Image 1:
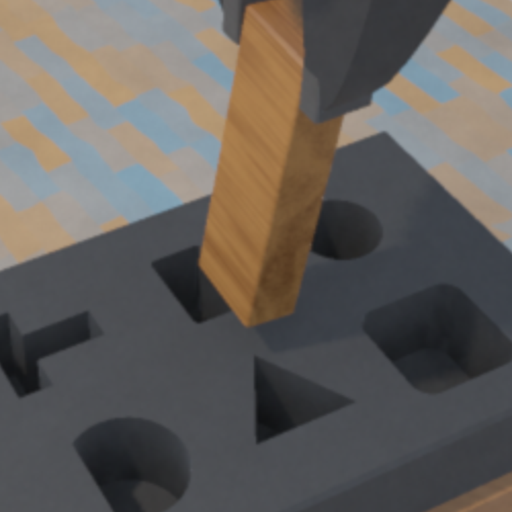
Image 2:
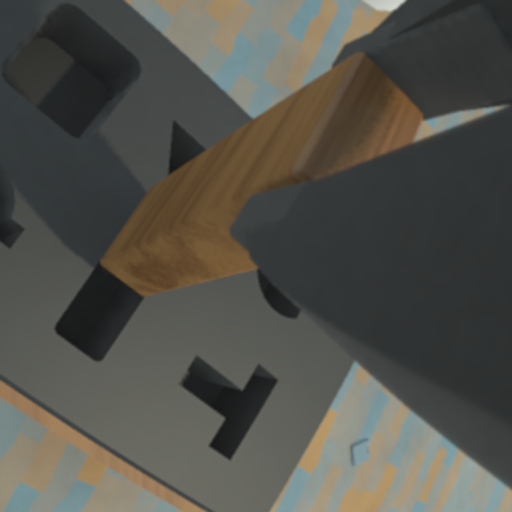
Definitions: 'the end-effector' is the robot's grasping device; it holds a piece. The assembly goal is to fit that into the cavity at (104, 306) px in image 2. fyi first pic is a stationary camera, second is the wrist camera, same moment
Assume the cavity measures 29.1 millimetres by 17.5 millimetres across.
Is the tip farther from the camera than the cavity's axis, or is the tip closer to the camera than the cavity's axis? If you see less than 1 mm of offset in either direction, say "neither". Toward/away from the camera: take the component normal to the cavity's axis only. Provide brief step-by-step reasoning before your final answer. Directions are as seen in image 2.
Image 2: tip at (147, 241), cavity at (104, 306)
Image 1: tip at (245, 289), cavity at (197, 283)
Let g be the gap along the axis, d the offset away from image 2's camera, and s the offset downward in image 2
s ≈ -17.4 mm
In image 2 it looks 10.5 mm out along the axis: 0.35 g + 0.93 d + 0.13 s = 10.5
In image 1 it looks -1.4 mm out along the axis: 0.7 g - 0.67 d + 0.24 s = -1.4
Solving: g = 12.6 mm, d = 9.0 mm
=> Farther

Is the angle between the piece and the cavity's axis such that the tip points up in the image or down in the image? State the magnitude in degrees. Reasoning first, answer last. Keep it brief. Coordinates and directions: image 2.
Tip at (147, 241)
50 mm back along its center line: (239, 198)
If it were straight, that would be at (251, 223)
The difference has a component of 25.3 px up in the image
At about 4.98 px/mm, that's 25.3 / 4.98 = 5.1 mm
Its tail end leans asin(5.1 / 50) = 6° that way, so its tip points down in the image
=> 6° down

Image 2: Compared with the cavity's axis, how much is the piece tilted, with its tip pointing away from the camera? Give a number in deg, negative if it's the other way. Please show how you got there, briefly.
Tip at (147, 241)
50 mm back along its center line: (239, 198)
If it were straight, that would be at (251, 223)
The difference has a component of 9.9 px closer to the camera
At about 4.15 px/mm, that's 9.9 / 4.15 = 2.4 mm
Its tail end leans asin(2.4 / 50) = 3° that way, so its tip points farther from the camera
=> 3

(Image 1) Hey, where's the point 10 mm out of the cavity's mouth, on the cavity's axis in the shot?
(198, 259)

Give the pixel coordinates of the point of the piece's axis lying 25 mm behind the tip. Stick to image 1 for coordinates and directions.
(259, 224)

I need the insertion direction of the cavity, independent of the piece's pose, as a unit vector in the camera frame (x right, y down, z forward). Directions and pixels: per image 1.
[0.04, 0.72, 0.69]

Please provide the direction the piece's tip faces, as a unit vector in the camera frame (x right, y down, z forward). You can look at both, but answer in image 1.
[-0.07, 0.72, 0.69]

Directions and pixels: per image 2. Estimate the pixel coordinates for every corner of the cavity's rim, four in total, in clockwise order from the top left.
(109, 247), (153, 283), (99, 364), (51, 330)

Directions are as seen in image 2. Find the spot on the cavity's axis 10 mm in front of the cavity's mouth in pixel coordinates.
(117, 306)

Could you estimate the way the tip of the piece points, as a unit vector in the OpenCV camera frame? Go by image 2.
[-0.36, 0.09, 0.93]

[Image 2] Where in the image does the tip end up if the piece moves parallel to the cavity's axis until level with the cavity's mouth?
(129, 244)

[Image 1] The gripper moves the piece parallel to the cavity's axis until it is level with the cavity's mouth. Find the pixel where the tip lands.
(243, 320)

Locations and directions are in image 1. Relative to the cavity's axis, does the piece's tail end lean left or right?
Right

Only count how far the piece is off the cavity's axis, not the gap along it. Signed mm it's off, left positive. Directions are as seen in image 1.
-13.7 mm
